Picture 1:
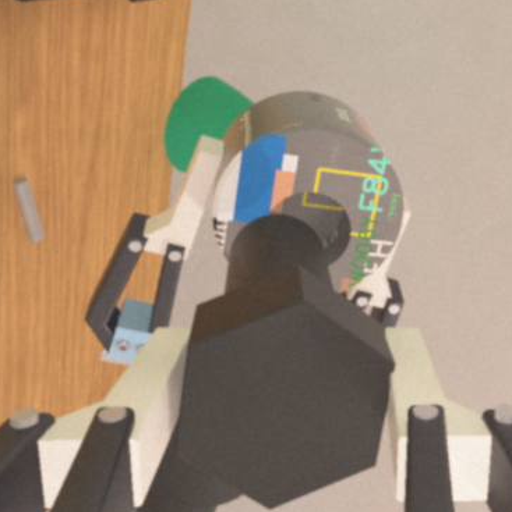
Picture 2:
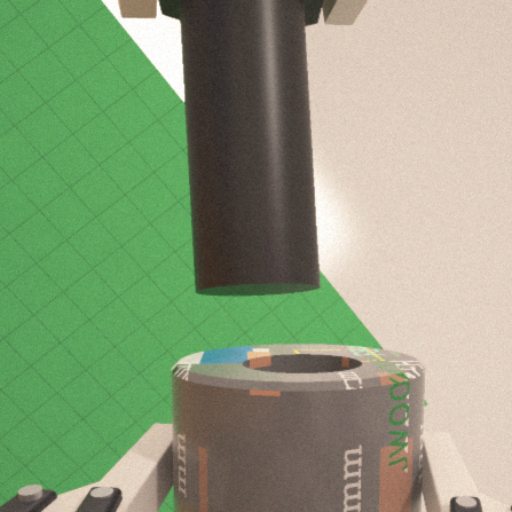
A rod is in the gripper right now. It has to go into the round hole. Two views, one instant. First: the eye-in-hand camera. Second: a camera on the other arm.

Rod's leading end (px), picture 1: [277, 259]
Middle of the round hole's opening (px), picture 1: [307, 232]
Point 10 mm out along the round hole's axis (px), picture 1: [310, 244]
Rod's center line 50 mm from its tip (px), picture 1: [280, 317]
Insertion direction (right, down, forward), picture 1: [-0.19, -0.40, 0.89]
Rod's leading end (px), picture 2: [259, 290]
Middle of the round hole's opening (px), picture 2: [303, 362]
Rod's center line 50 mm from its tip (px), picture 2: [247, 96]
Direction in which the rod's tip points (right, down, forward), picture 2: [0.06, 1.00, -0.01]
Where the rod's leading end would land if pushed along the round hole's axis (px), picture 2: [259, 364]
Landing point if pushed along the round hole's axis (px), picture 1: [274, 234]
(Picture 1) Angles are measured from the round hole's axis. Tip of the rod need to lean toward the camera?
Yes
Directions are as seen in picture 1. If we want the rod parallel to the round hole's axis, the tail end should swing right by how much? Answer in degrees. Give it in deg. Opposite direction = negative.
0.4
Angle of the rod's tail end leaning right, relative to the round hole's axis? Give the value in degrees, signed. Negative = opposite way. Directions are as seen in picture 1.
-0.4
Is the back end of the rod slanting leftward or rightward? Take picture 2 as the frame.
It slants leftward.
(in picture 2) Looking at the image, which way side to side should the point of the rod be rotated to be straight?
Left
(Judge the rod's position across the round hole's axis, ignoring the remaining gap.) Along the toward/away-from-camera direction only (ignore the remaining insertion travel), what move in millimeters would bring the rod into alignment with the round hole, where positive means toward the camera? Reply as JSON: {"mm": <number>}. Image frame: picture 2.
{"mm": -3.0}
